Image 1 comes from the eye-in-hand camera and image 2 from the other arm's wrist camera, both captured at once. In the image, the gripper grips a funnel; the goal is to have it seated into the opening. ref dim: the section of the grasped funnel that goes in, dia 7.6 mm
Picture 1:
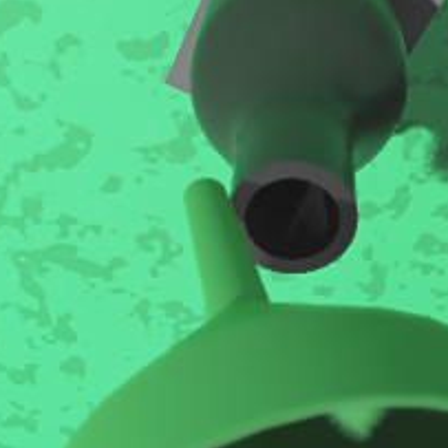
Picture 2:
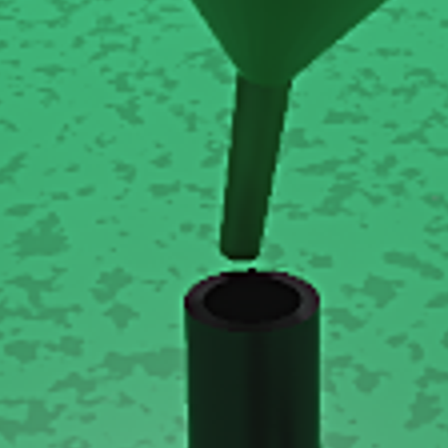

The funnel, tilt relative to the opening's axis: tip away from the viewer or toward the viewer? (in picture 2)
Away
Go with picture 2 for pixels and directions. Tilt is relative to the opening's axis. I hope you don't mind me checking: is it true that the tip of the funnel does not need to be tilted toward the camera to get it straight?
No
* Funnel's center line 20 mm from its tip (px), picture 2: [256, 133]
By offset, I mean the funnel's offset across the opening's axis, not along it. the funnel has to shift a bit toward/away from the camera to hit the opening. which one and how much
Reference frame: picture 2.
toward, 12.6 mm
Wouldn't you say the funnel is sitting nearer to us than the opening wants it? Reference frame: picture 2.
No
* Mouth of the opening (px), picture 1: [292, 220]
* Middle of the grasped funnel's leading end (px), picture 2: [239, 249]
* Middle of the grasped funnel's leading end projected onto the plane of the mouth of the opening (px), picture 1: [206, 191]
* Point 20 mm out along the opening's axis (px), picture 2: [250, 163]
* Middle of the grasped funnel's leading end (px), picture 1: [205, 197]
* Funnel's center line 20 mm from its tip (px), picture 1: [229, 278]
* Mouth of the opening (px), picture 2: [252, 299]
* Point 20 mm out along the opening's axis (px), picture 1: [288, 306]
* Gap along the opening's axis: 1.5 mm
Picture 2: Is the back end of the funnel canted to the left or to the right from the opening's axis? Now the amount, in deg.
8° right
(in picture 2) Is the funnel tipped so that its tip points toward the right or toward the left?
Its tip points toward the left.
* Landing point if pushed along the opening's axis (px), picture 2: [239, 258]
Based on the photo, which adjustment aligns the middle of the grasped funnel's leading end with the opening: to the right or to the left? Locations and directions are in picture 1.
Right
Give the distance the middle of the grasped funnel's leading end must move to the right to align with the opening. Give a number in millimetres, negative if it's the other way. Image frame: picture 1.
12.4
